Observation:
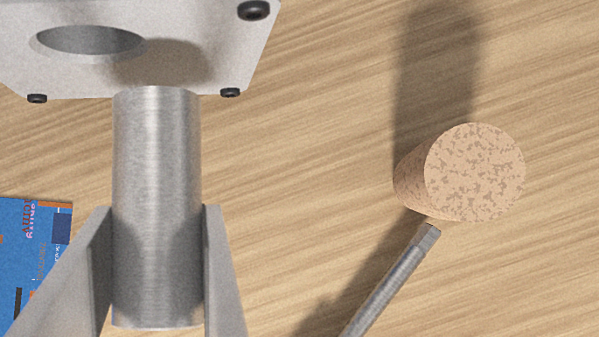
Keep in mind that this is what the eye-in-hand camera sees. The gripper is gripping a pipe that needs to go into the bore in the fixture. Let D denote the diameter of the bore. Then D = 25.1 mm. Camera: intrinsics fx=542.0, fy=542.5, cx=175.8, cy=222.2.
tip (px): [156, 100]
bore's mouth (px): [89, 46]
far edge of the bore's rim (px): [93, 61]
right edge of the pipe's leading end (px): [200, 101]
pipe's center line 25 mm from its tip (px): [157, 206]
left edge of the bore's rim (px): [36, 46]
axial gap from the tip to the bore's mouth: 14 mm
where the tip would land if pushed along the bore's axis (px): [155, 41]
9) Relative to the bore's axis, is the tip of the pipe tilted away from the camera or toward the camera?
away
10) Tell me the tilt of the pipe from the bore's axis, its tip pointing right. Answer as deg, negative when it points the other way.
1
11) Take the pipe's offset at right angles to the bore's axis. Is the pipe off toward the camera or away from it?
toward
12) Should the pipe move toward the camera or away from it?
away
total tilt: 5°
